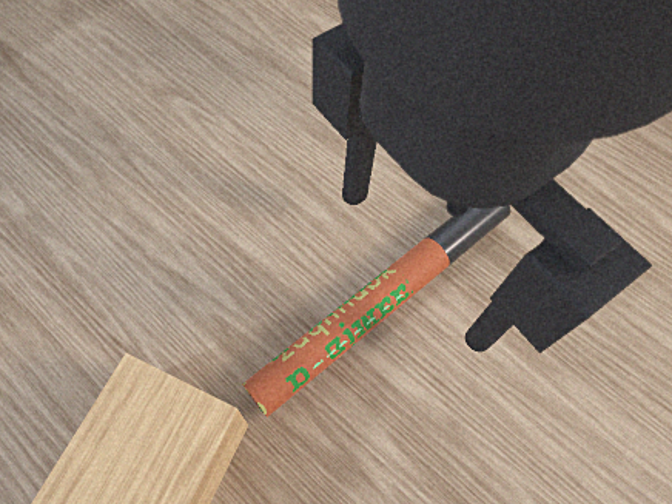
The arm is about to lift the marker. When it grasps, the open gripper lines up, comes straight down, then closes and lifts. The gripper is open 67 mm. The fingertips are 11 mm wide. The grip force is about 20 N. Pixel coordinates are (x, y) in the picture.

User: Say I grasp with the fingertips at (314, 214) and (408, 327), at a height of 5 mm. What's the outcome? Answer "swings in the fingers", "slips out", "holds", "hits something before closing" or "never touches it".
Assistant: holds
